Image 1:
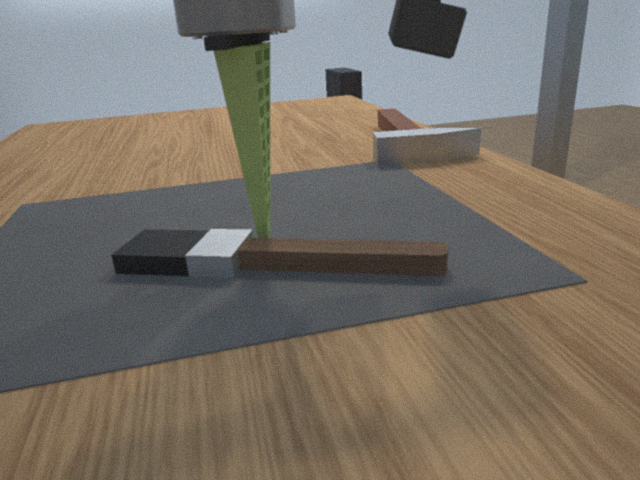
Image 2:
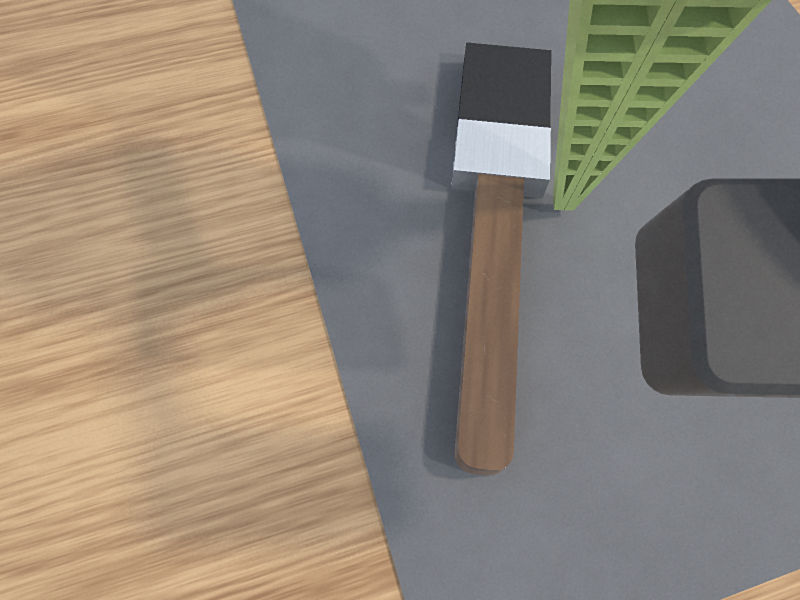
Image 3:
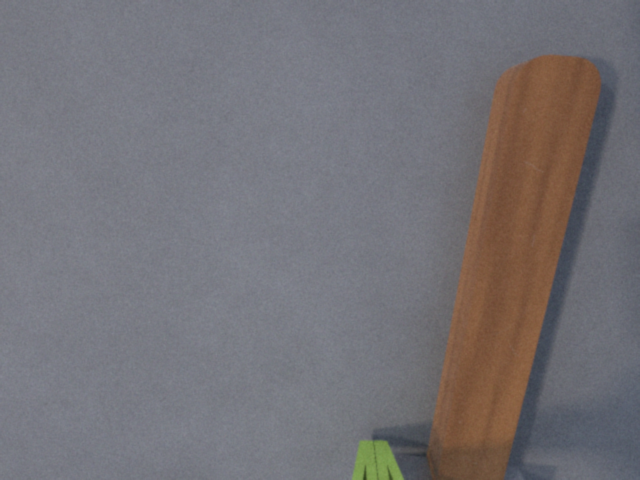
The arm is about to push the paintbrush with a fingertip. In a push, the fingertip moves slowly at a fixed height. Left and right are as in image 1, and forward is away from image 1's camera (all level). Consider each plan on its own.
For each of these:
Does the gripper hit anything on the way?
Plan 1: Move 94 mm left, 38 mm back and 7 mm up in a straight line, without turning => Yes
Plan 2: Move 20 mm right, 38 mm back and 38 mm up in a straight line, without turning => No
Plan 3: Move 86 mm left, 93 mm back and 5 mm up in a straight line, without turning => Yes
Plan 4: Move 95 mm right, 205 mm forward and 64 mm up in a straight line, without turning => No
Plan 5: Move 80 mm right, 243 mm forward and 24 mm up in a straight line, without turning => No
